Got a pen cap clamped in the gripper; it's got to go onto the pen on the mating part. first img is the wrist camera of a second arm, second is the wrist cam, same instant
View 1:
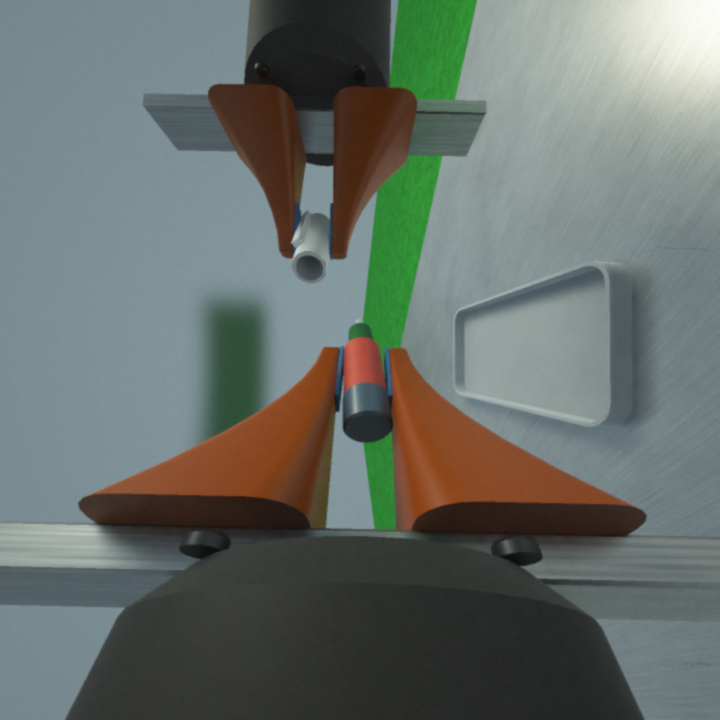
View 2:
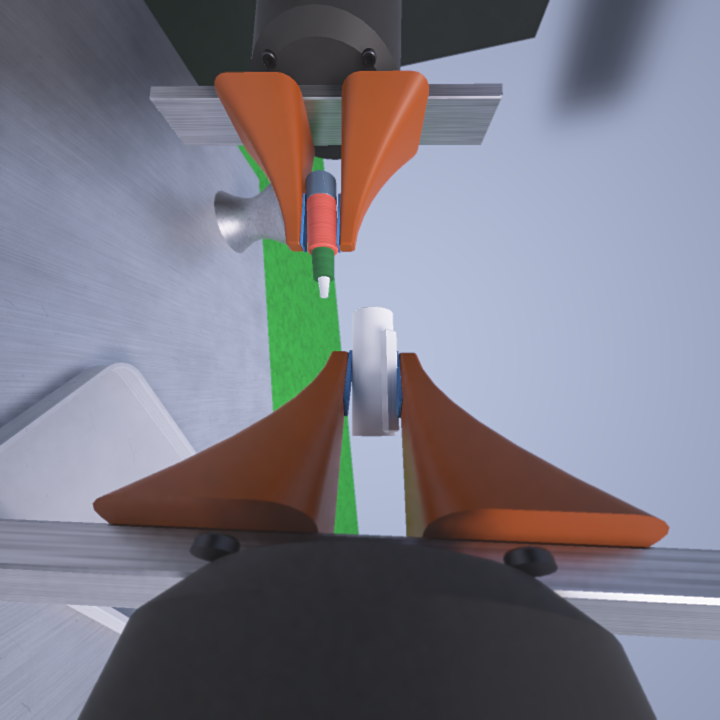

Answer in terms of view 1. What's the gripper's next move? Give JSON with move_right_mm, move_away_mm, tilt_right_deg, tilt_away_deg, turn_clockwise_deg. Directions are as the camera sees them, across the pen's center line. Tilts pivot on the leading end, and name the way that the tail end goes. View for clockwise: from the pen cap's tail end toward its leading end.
{"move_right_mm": 18.6, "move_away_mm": 13.5, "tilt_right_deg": -1, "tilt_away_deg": 6, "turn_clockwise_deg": 0}
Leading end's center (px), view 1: (309, 268)
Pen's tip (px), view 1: (359, 321)
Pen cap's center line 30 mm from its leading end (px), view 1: (317, 233)
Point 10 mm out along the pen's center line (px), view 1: (358, 307)
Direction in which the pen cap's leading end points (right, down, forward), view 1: [0.02, 0.71, -0.70]
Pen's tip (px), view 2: (324, 296)
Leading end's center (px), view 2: (372, 314)
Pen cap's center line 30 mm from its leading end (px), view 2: (373, 411)
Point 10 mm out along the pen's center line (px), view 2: (325, 323)
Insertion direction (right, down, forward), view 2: [-0.04, -0.99, 0.12]
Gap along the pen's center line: 11.7 mm
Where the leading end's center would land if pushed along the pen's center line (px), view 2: (370, 278)
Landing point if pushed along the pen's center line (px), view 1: (306, 282)
